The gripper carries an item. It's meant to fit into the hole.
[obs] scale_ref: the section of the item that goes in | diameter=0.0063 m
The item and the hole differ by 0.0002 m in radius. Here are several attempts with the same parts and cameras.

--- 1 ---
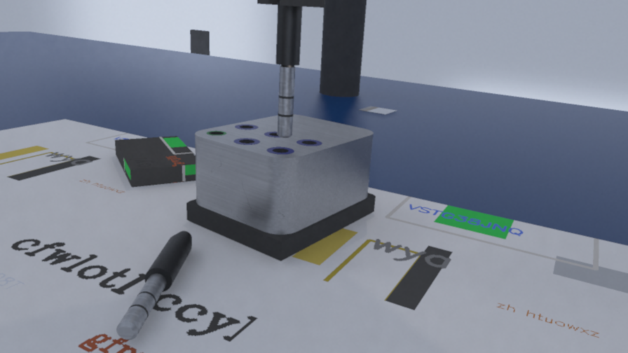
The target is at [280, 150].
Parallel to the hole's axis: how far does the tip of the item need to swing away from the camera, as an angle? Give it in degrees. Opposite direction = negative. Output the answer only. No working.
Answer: 0
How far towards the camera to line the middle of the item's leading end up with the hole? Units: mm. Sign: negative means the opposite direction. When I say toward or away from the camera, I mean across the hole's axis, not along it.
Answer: 11
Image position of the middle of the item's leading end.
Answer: [284, 136]

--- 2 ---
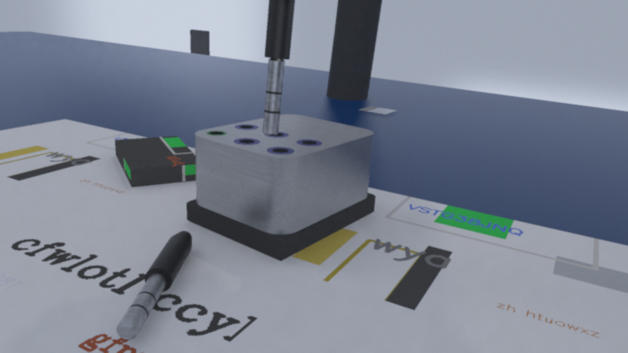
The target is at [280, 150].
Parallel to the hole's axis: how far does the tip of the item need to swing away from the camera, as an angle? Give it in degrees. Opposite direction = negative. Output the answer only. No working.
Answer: 3
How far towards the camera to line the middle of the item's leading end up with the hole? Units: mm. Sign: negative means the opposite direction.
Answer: 1
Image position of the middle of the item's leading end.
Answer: [270, 134]

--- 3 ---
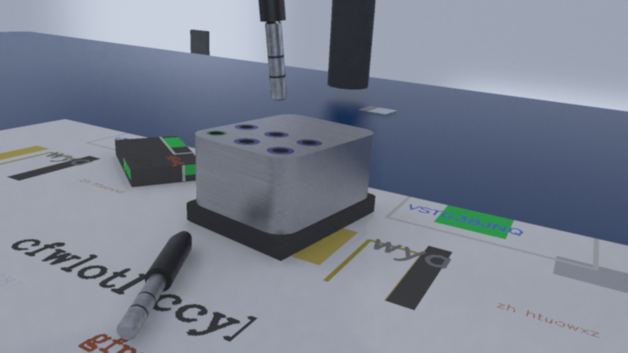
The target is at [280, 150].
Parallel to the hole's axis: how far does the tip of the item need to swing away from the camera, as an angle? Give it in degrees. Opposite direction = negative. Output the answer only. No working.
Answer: -2
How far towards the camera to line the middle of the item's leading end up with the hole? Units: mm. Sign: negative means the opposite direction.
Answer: 3
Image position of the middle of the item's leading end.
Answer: [279, 99]

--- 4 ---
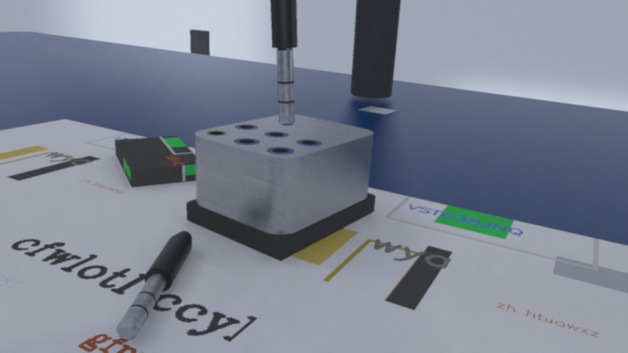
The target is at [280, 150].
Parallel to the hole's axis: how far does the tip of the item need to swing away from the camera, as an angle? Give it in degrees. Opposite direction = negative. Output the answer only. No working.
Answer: -1
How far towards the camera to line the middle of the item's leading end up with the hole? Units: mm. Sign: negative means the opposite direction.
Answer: 1
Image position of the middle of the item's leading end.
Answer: [287, 124]

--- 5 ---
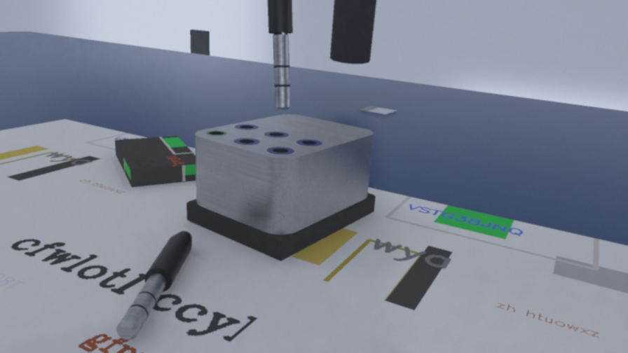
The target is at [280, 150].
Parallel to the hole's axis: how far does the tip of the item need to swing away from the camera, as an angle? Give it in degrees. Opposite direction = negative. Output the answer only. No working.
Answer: 8
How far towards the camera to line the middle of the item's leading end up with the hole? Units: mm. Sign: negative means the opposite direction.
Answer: 7
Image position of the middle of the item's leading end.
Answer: [282, 109]

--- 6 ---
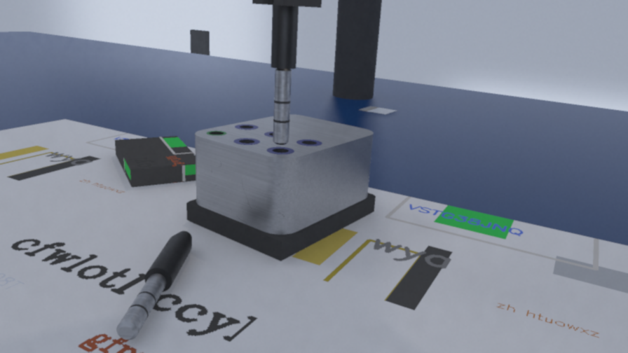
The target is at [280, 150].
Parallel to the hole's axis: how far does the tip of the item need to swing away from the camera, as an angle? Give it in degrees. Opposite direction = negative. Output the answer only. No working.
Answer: 0
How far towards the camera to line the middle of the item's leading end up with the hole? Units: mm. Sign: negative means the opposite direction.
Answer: 0
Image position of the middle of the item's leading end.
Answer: [280, 143]

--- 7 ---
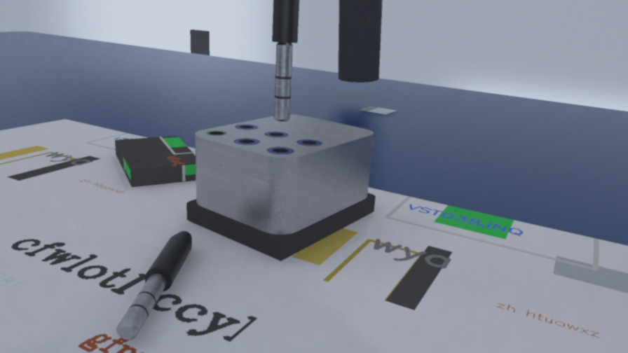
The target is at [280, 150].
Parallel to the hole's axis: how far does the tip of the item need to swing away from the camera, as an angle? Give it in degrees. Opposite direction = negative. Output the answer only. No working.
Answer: 0
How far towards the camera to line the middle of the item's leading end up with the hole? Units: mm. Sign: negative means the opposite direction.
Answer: 0
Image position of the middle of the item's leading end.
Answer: [281, 120]

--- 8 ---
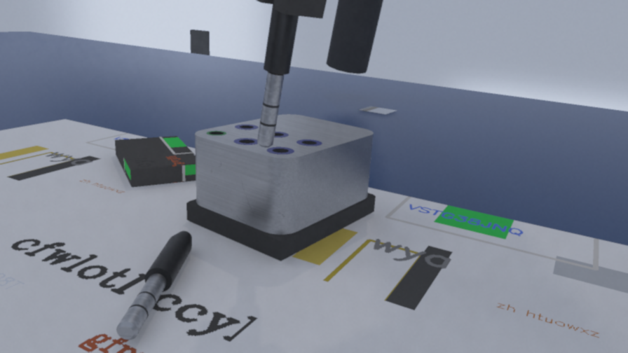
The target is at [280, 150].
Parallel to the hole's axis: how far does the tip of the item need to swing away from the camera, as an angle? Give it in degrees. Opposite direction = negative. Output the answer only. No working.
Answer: -7
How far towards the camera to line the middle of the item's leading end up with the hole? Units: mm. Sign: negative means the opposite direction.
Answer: -4
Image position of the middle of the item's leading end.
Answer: [264, 145]
